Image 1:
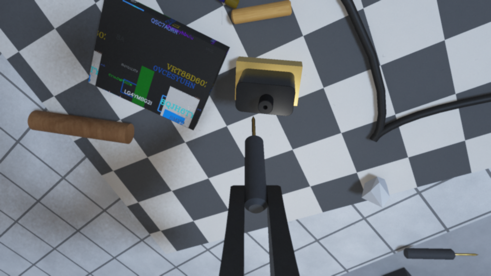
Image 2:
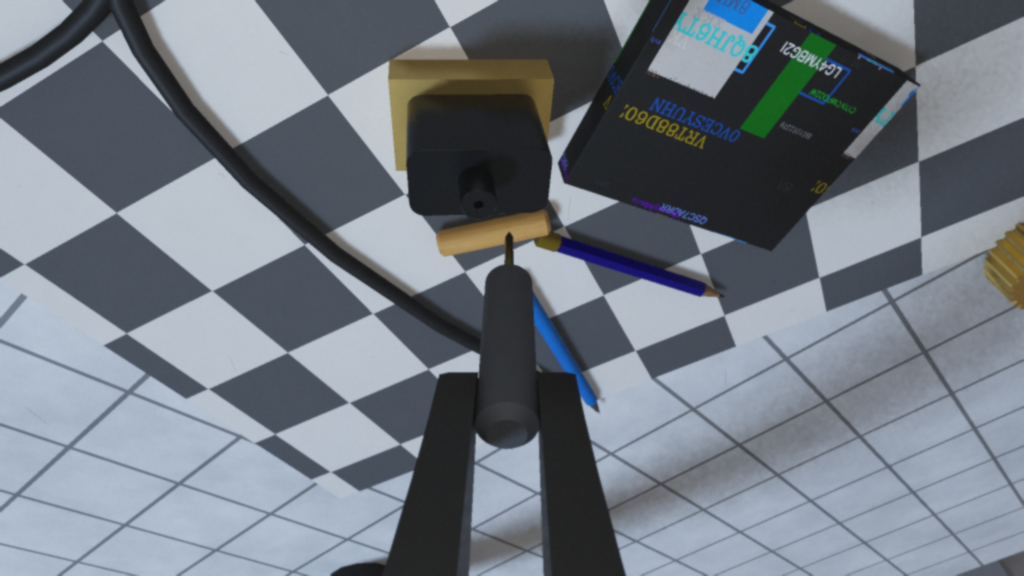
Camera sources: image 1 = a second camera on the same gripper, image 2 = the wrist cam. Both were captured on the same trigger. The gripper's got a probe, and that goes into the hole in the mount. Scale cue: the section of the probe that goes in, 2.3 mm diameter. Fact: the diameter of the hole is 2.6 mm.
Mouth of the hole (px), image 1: (265, 107)
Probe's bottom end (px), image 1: (253, 116)
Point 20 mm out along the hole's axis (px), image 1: (263, 120)
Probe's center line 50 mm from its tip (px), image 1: (255, 173)
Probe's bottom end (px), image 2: (509, 232)
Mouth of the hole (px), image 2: (479, 205)
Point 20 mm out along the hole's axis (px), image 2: (485, 251)
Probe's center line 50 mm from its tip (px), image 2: (507, 351)
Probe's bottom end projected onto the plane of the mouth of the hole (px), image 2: (503, 201)
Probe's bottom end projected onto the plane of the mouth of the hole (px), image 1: (255, 107)

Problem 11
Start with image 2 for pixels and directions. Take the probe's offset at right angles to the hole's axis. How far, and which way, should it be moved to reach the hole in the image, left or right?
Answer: 7 mm left

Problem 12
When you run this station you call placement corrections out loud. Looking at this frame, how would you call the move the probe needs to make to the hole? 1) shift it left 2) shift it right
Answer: 1

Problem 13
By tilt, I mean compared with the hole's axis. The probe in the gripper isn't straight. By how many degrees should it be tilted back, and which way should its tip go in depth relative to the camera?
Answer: 12°, tip toward the camera
